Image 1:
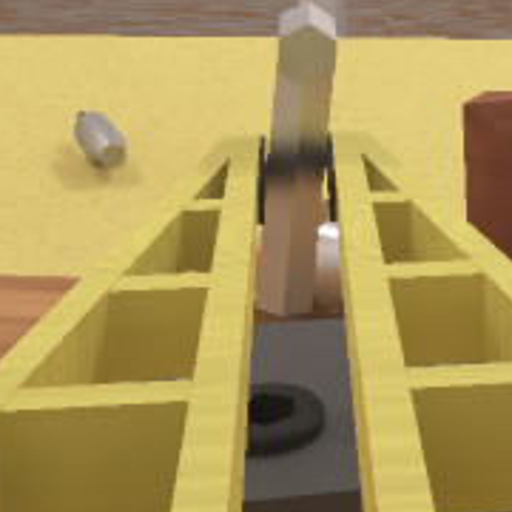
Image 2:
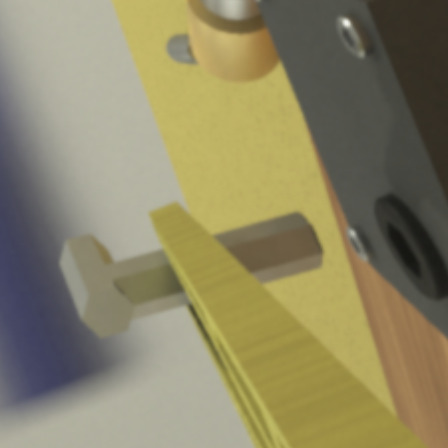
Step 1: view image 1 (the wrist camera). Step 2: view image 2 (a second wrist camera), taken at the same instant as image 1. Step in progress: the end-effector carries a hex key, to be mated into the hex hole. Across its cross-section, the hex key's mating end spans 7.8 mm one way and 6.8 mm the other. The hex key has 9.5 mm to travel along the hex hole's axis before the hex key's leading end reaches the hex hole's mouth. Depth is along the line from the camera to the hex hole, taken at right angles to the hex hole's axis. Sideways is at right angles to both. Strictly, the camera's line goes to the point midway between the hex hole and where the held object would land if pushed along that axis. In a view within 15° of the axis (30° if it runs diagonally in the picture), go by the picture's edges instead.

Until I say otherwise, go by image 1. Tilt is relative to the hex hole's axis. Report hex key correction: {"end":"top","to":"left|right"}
{"end":"top","to":"left"}

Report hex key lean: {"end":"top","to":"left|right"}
{"end":"top","to":"right"}

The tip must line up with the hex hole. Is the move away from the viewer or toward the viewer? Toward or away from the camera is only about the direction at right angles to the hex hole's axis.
Toward

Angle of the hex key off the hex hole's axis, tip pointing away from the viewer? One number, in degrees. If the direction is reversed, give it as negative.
0

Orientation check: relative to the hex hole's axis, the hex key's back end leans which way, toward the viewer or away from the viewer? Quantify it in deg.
0°
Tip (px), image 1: (282, 306)
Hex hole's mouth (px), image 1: (265, 408)
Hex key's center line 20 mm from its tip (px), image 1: (297, 143)
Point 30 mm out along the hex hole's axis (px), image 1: (260, 155)
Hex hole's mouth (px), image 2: (403, 249)
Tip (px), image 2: (312, 238)
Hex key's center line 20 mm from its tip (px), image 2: (177, 275)
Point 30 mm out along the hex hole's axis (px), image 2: (199, 330)
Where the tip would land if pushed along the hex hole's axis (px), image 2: (374, 213)
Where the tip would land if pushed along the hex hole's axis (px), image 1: (284, 383)
